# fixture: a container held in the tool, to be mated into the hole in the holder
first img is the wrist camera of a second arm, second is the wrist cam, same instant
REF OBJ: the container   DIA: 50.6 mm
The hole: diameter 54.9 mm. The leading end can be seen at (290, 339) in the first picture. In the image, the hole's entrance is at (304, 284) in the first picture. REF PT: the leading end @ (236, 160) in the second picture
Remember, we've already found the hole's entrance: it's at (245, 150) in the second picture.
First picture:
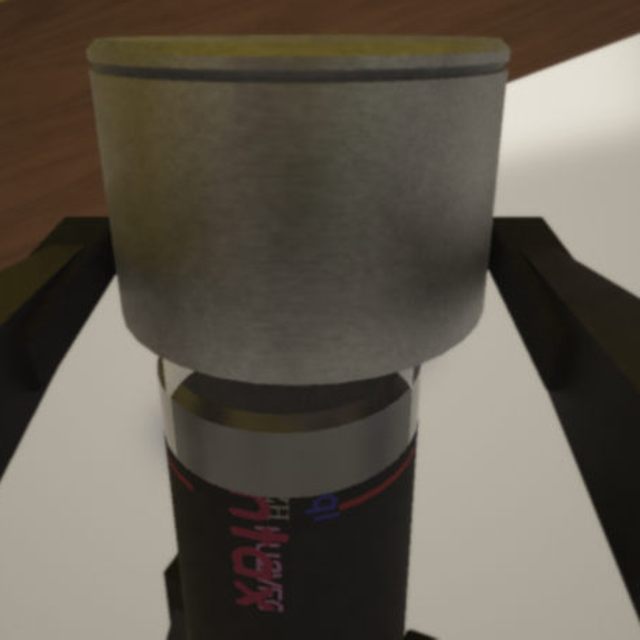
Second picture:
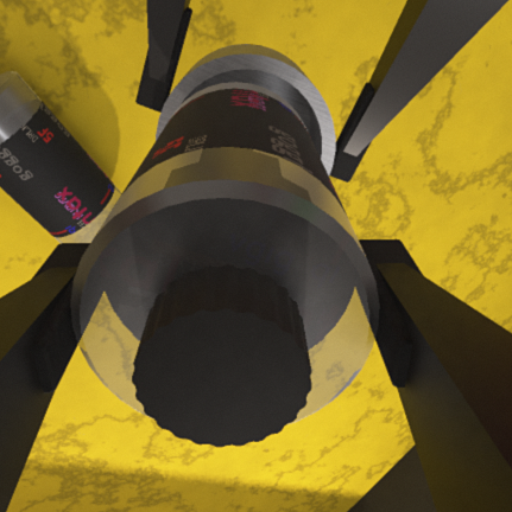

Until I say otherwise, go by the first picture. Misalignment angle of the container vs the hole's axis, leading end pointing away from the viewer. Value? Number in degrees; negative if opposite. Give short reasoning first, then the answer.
Leading end at (290, 339)
50 mm back along its center line: (295, 536)
If it were straight, that would be at (295, 536)
The difference has a component of 0.0 px toward the viewer
At about 3.69 px/mm, that's 0.0 / 3.69 = 0.0 mm
Its rear end leans asin(0.0 / 50) = 0° that way
Answer: 0

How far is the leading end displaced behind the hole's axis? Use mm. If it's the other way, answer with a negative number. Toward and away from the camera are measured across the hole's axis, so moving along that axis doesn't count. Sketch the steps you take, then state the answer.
The first picture: leading end at (290, 339), hole at (304, 284)
The second picture: leading end at (236, 160), hole at (245, 150)
Let g be the gap along the axis, d the offset away from the first picture's camera, and s the offset to the right in the first picture
s ≈ -2.9 mm
In the first picture it looks 10.5 mm out along the axis: 0.91 g - 0.42 d - 0.01 s = 10.5
In the second picture it looks 3.2 mm out along the axis: 0.26 g + 0.89 d + 0.38 s = 3.2
Solving: g = 12.1 mm, d = 1.3 mm
Answer: 1.3

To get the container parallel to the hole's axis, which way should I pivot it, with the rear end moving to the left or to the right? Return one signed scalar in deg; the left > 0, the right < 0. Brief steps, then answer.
Leading end at (290, 339)
50 mm back along its center line: (295, 536)
If it were straight, that would be at (295, 536)
The difference has a component of 0.0 px to the right
At about 4.49 px/mm, that's 0.0 / 4.49 = 0.0 mm
Its rear end leans asin(0.0 / 50) = 0° that way
Answer: 0
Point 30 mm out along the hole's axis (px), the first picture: (306, 419)
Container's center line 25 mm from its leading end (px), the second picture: (235, 184)
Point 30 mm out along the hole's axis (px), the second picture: (245, 177)
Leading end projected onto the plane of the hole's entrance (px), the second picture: (237, 150)
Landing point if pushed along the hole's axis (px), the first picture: (289, 282)
